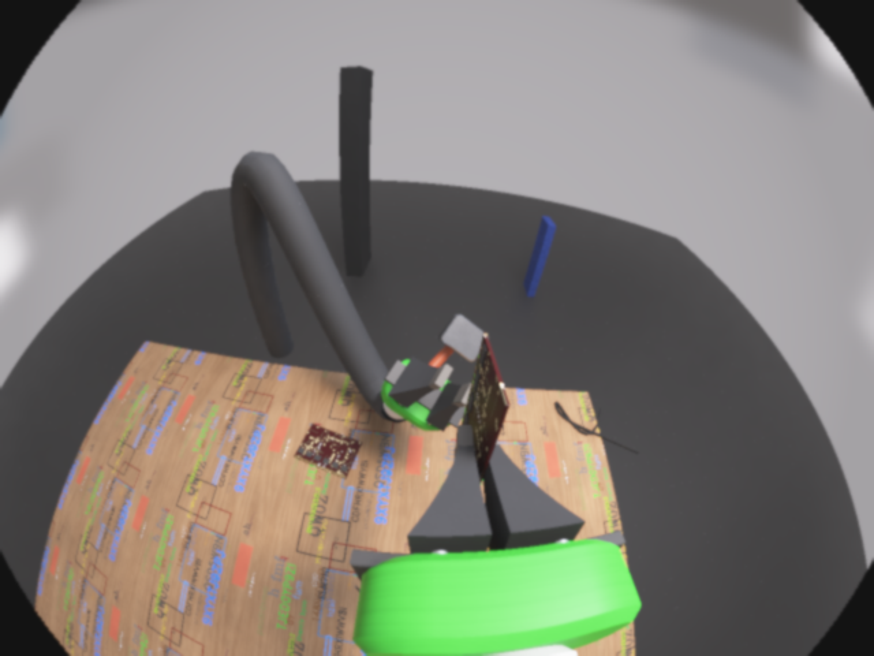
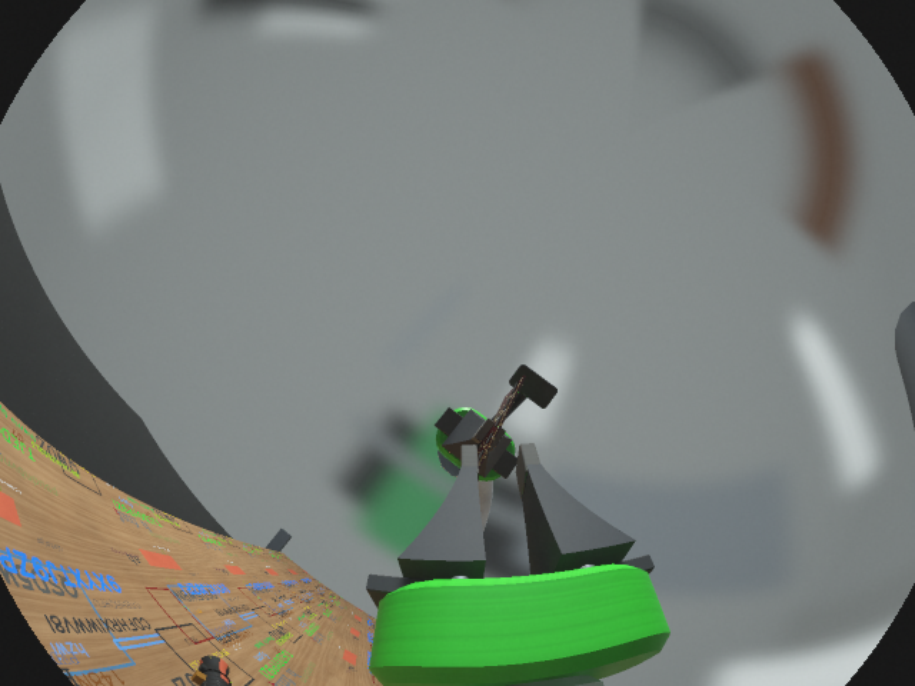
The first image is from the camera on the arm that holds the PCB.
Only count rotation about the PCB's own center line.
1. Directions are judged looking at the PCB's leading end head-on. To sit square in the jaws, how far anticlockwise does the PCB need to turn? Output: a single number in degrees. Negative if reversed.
-9

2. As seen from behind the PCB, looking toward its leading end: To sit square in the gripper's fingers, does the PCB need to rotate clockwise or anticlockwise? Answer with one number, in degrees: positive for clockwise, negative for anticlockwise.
-9

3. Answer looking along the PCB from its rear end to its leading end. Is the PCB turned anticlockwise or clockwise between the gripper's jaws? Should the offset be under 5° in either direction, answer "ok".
clockwise
